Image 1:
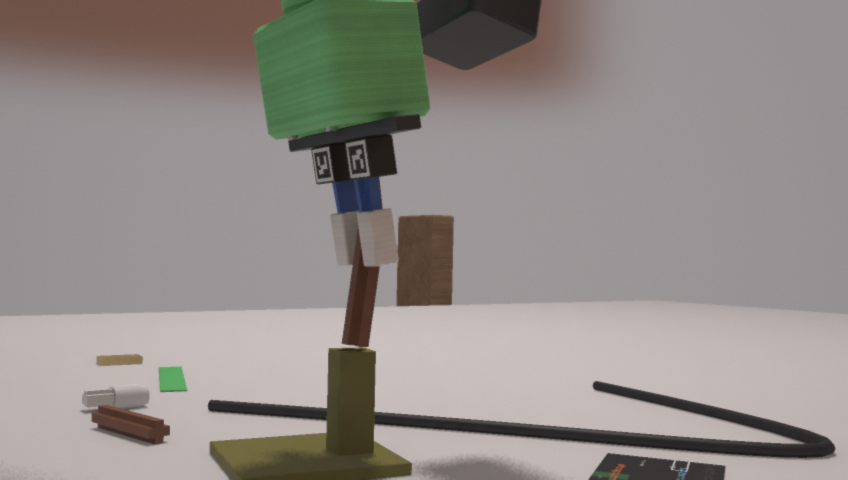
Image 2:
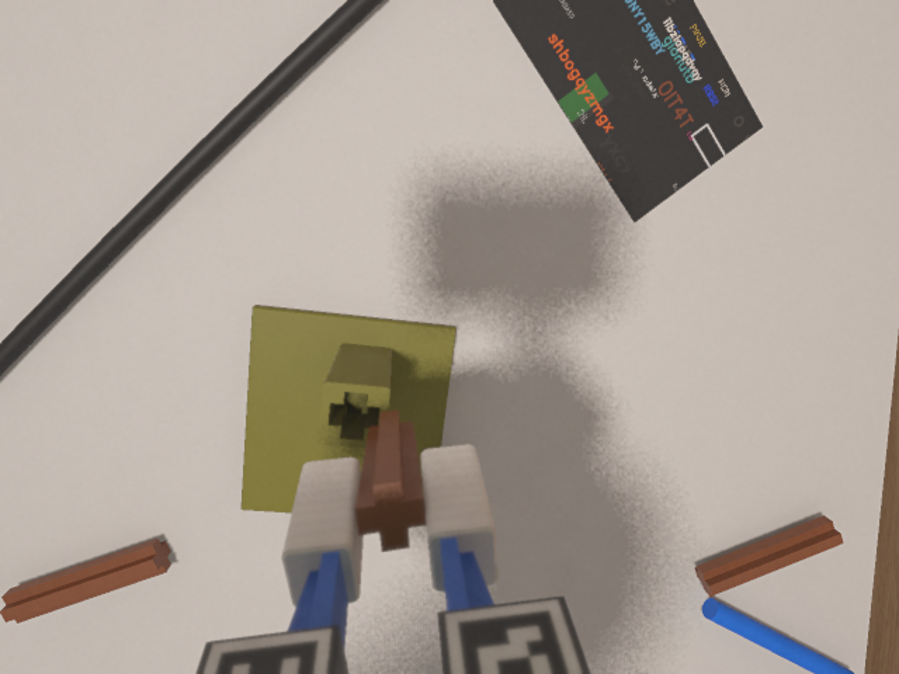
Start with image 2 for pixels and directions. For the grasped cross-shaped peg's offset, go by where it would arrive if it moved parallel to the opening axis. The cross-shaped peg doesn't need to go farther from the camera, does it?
No, it doesn't.
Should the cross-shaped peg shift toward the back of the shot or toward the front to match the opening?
Toward the front
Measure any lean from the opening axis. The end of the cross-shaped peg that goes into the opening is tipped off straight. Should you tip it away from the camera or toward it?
toward
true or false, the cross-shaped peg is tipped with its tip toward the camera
false
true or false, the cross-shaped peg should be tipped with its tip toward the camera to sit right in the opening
true
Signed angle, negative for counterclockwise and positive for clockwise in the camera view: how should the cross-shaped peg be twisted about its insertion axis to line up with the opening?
13°
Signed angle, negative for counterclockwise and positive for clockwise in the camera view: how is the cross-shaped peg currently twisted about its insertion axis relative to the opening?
-13°
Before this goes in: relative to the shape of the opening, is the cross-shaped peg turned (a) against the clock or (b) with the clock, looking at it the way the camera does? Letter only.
a
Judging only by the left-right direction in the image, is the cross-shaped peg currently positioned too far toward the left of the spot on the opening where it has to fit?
No
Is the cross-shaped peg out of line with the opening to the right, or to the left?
right
